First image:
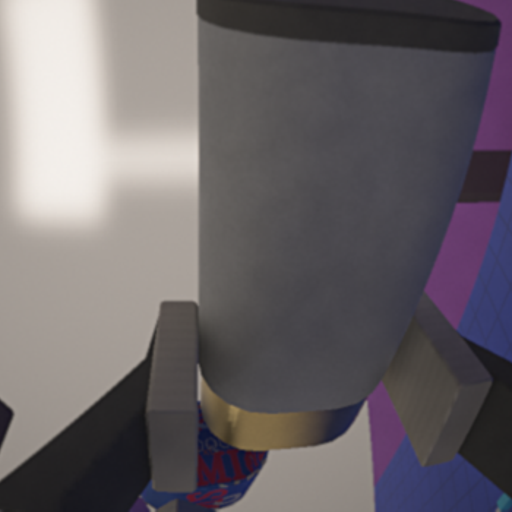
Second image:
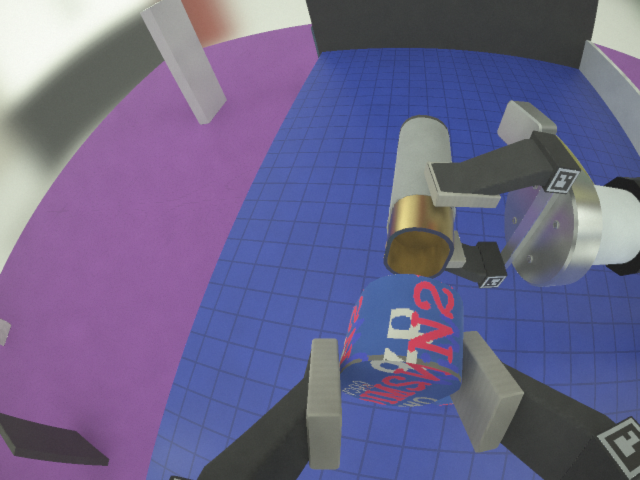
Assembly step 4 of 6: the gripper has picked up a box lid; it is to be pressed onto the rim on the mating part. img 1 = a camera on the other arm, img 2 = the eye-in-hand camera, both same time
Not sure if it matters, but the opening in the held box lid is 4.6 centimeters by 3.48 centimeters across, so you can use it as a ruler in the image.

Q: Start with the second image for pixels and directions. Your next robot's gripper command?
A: Tilt the box lid's back end 6 degrees away from the camera, pivoting on its leading end. Twist it 11 degrees counterclockwise, as seen from its back end. Move the box lid 2.9 mm right and 21.7 mm away from the camera. Then guide it straight on.
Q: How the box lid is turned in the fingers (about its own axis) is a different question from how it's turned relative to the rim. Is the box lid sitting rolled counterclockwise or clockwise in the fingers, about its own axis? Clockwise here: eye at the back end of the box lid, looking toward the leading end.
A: clockwise
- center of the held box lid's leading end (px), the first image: (202, 442)
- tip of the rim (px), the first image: (280, 396)
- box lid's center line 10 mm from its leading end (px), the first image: (199, 453)
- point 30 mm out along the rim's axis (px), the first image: (267, 442)
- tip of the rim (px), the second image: (417, 256)
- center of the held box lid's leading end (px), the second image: (404, 313)
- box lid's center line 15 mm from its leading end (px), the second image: (399, 349)
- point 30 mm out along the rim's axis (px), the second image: (411, 310)
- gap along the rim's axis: 42.3 mm
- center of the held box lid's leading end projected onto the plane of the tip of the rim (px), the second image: (413, 227)
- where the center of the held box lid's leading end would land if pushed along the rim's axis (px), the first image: (205, 380)
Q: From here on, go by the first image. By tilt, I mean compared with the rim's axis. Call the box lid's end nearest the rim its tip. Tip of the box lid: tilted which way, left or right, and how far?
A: 6° to the right
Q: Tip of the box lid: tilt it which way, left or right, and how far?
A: 6° to the left
